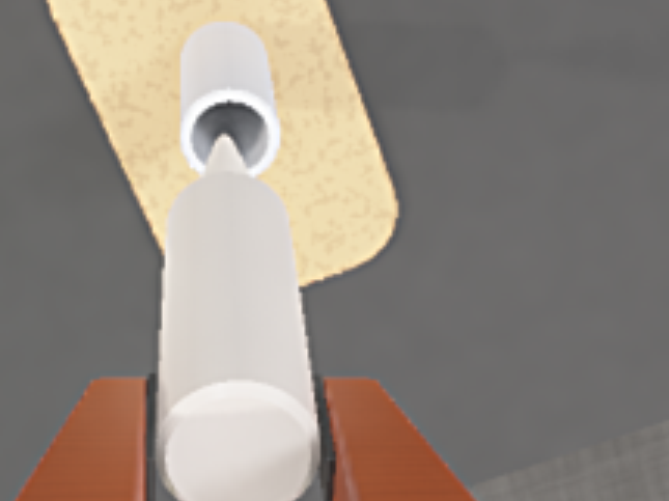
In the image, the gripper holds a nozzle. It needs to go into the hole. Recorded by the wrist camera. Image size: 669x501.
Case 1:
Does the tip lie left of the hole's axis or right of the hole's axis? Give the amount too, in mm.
0.9 mm left

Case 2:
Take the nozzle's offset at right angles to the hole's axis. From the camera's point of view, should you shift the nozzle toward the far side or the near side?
The far side

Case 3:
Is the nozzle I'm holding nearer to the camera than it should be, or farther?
It's nearer than it should be.

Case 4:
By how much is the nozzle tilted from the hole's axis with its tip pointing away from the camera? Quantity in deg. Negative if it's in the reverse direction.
1

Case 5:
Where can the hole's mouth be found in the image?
[230, 138]

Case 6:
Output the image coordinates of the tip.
[224, 143]

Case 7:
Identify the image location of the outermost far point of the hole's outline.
[233, 174]

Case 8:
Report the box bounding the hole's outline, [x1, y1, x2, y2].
[190, 100, 269, 174]

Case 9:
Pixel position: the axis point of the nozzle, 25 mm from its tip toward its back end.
[227, 214]

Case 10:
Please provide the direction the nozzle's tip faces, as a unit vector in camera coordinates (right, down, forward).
[-0.04, -0.45, 0.89]

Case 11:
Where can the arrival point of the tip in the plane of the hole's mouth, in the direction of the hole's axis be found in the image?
[222, 119]
